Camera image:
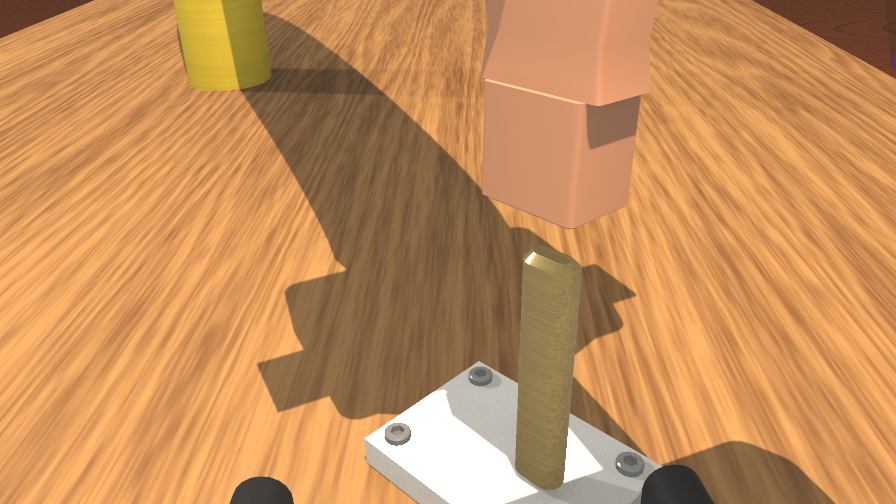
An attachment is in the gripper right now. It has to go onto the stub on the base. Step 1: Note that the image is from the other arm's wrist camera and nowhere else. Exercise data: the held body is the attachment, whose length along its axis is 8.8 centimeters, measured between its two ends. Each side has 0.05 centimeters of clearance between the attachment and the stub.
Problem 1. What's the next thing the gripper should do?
Swing the attachment's upper end 3° to the near side, pivoting on its bottom. Roll it 4° counterclockwise, as seen from its upper end. Shift the attachment 0.05 cm right and 0.14 cm to the far side. Then push it straight on.
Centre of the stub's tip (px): [552, 254]
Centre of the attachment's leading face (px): [553, 199]
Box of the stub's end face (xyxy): [533, 246, 572, 263]
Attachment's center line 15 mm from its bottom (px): [559, 112]
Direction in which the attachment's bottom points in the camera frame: [0.00, 0.89, 0.45]
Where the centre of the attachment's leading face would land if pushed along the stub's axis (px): [549, 258]
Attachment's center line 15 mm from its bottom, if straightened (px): [558, 113]
